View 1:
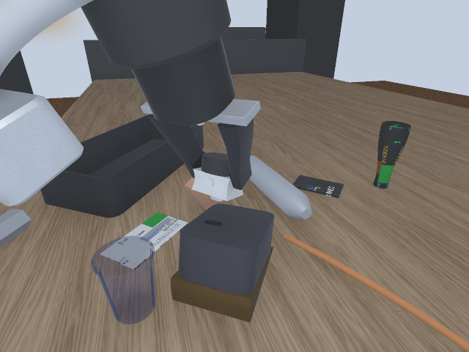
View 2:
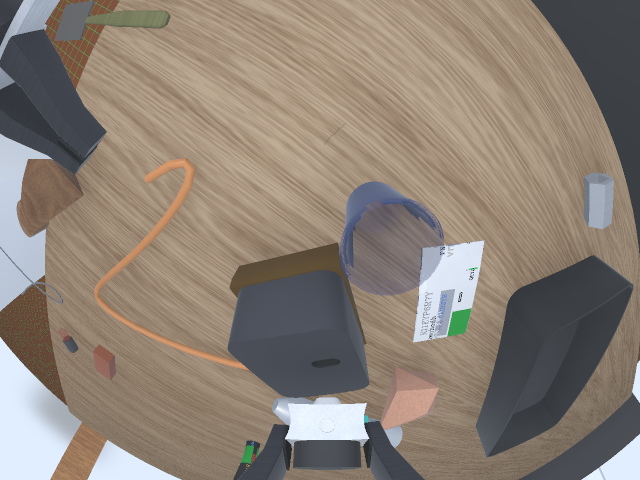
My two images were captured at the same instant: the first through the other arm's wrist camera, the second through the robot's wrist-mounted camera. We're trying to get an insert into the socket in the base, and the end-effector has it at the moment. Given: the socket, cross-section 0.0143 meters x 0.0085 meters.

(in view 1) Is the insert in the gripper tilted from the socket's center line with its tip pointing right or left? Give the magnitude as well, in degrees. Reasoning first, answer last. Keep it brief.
Tip at (216, 199)
30 mm back along its center line: (220, 163)
If it were straight, that would be at (219, 163)
The difference has a component of 1.6 px right
At about 1.27 px/mm, that's 1.6 / 1.27 = 1.3 mm
Its back end leans asin(1.3 / 30) = 2° that way, so its tip points left
So: Left, 2°
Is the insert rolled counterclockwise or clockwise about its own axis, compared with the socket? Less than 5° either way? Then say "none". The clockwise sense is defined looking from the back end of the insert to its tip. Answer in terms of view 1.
Clockwise
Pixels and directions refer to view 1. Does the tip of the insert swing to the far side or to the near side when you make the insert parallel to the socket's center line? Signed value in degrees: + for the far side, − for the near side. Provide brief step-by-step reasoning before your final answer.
If it were straight, the insert would be seen about 73° from end-on
It's seen about 71° from end-on
Its back end leans 73 - 71 = 2° to the near side, so its tip points to the far side
So: -2
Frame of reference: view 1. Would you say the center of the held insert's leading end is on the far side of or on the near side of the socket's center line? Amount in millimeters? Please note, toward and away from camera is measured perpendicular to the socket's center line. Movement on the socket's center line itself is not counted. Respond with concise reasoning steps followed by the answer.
View 1: tip at (216, 199), socket at (213, 222)
View 2: tip at (327, 399), socket at (325, 363)
Let g be the gap along the axis, d the offset away from view 1's camera, and s the offset to the right in view 1
s ≈ 1.1 mm
In view 1 it looks 18.7 mm out along the axis: 0.93 g + 0.37 d = 18.7
In view 2 it looks -0.2 mm across the axis (right is positive): 0.56 d - 0.83 s = -0.2
Solving: g = 19.6 mm, d = 1.3 mm
So: Far side, 1.3 mm
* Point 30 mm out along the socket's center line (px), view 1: (216, 187)
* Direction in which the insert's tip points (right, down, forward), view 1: [-0.12, 0.96, 0.24]
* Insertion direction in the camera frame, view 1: [-0.08, 0.97, 0.22]
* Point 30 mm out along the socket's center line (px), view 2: (328, 417)
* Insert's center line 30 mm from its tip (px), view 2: (327, 457)
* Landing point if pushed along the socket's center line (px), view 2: (325, 364)
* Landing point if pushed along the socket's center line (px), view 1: (215, 222)
